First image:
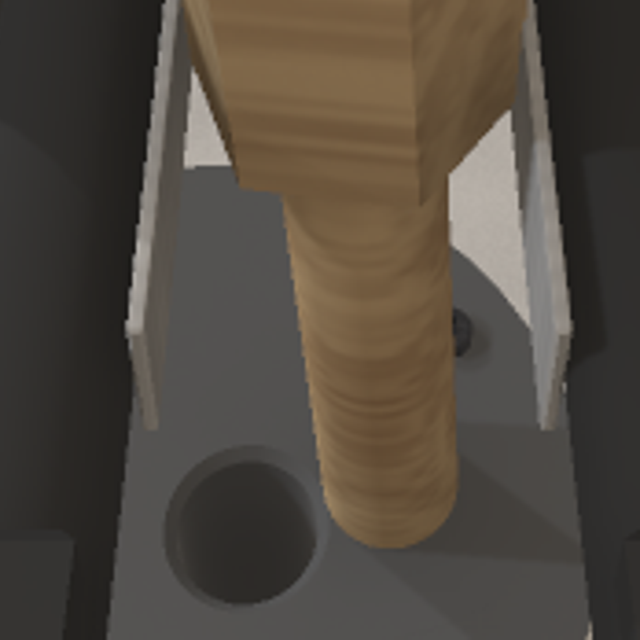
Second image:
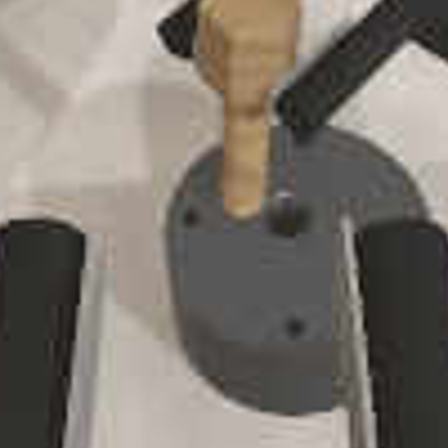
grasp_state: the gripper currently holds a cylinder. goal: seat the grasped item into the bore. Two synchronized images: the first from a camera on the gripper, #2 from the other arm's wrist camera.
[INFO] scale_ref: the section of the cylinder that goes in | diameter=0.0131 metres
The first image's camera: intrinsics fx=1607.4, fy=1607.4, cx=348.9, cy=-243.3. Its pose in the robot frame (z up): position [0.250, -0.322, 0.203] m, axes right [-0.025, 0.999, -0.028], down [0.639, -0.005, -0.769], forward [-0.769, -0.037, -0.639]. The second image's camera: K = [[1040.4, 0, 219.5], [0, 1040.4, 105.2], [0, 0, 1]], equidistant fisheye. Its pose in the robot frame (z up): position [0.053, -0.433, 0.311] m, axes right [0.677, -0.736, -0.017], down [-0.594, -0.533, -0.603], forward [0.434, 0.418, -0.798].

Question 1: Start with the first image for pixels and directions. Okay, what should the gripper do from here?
Shift the cylinder 14.1 mm to the left and 2.7 mm toward the viewer. Then guide it straight in.
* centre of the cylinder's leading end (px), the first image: (390, 480)
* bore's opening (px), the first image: (246, 525)
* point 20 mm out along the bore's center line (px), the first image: (230, 419)
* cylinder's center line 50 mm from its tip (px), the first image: (363, 167)
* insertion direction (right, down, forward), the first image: [0.03, 0.77, 0.64]
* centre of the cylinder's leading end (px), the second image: (242, 197)
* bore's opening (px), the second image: (287, 215)
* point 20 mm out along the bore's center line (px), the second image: (289, 177)
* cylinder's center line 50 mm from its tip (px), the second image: (246, 97)
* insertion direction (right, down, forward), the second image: [0.02, 0.60, 0.80]
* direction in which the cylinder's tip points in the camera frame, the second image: [0.00, 0.59, 0.81]
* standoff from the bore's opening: 0.3 mm
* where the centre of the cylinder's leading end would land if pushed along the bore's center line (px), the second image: (242, 198)
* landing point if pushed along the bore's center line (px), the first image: (390, 481)
